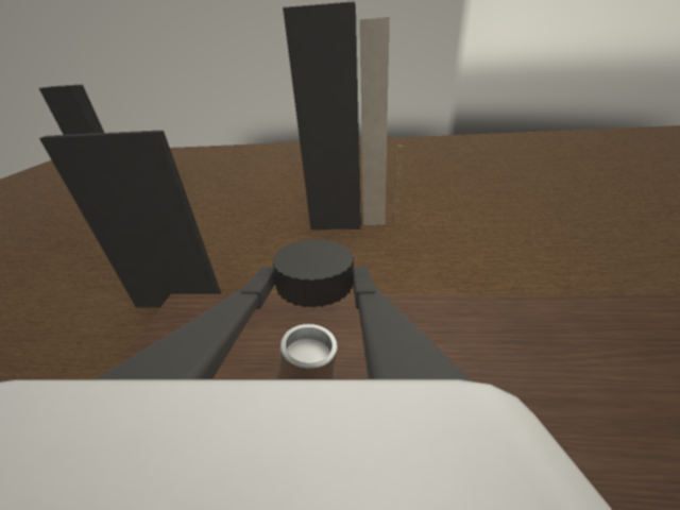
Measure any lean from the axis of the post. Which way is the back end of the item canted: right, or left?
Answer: It's canted left.
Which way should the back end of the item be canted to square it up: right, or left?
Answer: It should be canted right.
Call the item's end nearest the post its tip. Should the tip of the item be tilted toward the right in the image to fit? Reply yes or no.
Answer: no
